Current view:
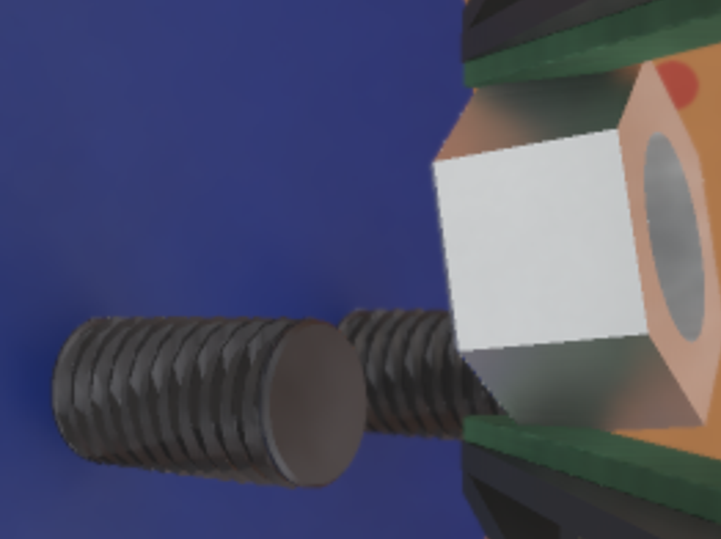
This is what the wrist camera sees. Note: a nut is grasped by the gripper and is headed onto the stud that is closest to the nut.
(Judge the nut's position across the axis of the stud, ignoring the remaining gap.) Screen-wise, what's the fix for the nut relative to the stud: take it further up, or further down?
Take it further down on the screen.
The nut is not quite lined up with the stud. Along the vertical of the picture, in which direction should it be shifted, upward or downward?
Downward
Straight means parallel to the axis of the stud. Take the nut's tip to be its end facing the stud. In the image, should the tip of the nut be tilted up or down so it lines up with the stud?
up
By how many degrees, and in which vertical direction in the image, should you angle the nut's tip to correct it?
7° up
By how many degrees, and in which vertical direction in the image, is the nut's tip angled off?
7° down
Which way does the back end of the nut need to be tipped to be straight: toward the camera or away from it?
The back end needs to be tipped toward the camera.
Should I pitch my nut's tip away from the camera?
Yes.
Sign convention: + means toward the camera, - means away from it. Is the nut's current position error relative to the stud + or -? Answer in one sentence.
The error is -.
